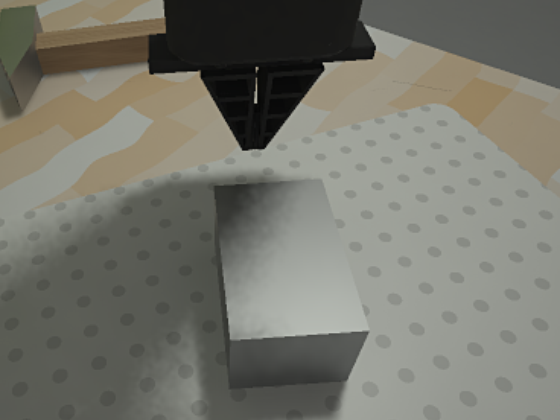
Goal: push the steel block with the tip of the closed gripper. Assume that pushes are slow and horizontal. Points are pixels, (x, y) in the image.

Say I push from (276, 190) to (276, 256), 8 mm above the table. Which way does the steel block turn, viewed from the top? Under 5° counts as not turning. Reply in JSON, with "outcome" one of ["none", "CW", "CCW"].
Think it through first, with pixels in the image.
In the image, it goes mostly down.
The center of mass is at (277, 279). Projected to the push's height, it's at (275, 294).
The push's line passes through the center of mass.
Pushing down, through the center of mass, slides it with almost no turn.
Answer: {"outcome": "none"}
